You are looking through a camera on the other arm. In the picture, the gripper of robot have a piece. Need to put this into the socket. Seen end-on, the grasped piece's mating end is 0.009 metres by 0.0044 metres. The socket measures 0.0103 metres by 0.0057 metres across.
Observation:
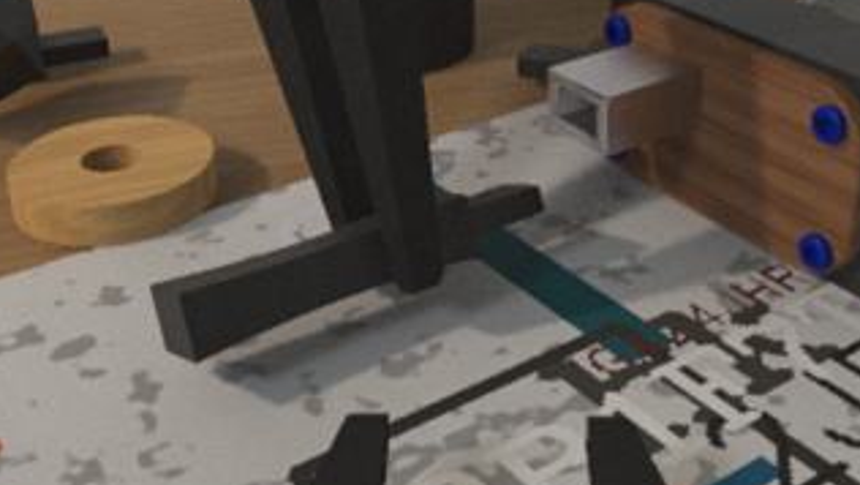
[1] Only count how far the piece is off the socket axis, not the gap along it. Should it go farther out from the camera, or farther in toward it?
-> Farther in toward the camera, 6.3 mm.
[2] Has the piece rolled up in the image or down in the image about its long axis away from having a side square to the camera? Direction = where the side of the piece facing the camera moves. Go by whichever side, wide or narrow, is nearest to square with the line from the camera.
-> Down
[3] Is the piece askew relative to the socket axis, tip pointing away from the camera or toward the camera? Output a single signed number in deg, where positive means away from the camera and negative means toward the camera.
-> 0
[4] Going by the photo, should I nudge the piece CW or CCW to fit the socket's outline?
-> Nudge it 21° CW.
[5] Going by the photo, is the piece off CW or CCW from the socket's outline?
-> It's off 21° CCW.
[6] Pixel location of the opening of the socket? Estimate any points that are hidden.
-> (574, 112)
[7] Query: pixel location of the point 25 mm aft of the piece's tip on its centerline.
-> (392, 244)
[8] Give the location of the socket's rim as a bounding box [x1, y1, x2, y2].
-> [554, 85, 596, 139]
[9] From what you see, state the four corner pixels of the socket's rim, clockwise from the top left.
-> (555, 85), (596, 106), (595, 139), (554, 117)
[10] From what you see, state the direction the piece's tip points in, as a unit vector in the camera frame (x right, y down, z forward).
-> [0.82, -0.24, 0.52]
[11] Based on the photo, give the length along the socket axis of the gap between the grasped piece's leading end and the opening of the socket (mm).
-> 9.8
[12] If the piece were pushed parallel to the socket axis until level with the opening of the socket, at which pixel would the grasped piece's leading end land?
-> (574, 179)
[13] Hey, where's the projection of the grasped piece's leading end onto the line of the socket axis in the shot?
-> (526, 127)
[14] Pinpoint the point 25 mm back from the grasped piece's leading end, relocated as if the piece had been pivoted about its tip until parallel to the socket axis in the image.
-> (392, 244)
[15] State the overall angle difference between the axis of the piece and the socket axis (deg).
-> 0
